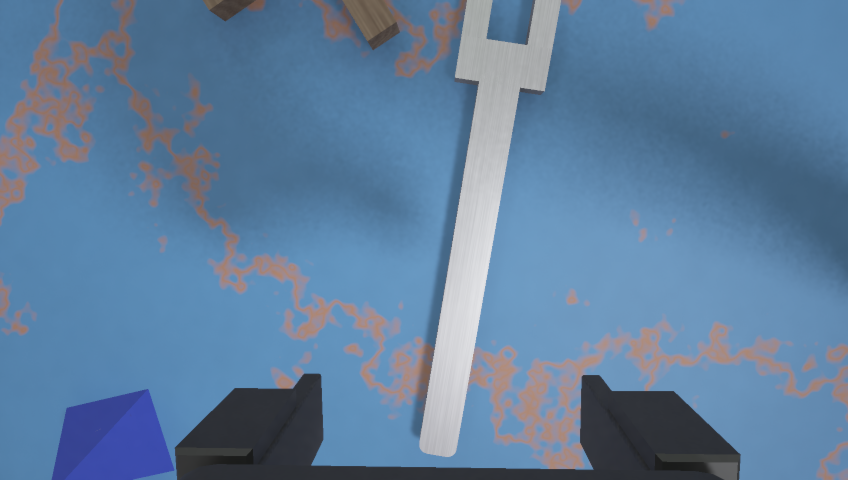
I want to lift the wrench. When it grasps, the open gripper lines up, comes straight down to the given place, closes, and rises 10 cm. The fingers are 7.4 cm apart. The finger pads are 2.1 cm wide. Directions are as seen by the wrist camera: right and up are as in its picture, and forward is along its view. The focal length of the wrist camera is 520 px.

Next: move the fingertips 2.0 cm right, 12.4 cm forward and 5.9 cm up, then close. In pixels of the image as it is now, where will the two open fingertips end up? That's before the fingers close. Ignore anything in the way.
(405, 220) and (546, 219)

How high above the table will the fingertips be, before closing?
0.5 cm

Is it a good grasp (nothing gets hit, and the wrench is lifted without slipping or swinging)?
Yes

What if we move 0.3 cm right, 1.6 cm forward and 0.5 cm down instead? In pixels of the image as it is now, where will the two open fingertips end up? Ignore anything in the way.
(340, 405) and (573, 407)

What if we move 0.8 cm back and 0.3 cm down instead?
(317, 425) and (588, 428)
